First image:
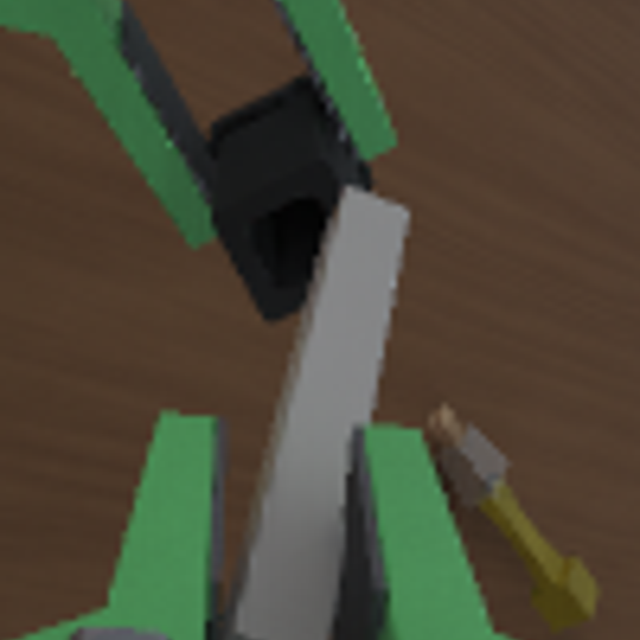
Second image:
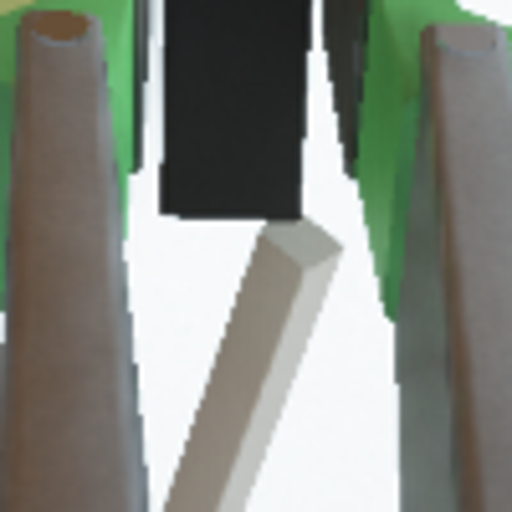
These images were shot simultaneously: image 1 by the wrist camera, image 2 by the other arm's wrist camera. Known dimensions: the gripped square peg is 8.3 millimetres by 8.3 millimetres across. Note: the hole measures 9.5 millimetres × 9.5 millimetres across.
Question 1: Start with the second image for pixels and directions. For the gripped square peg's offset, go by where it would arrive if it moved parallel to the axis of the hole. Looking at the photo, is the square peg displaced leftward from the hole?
No
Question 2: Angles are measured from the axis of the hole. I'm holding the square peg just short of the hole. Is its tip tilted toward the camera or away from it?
Toward the camera.
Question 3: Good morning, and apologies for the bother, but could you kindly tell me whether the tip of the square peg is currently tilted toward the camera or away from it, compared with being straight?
Toward
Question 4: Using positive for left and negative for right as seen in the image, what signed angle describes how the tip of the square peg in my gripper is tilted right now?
-14°
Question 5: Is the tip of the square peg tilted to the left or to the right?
The tip is tilted to the right.
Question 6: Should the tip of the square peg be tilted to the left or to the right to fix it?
The tip should be tilted to the left.
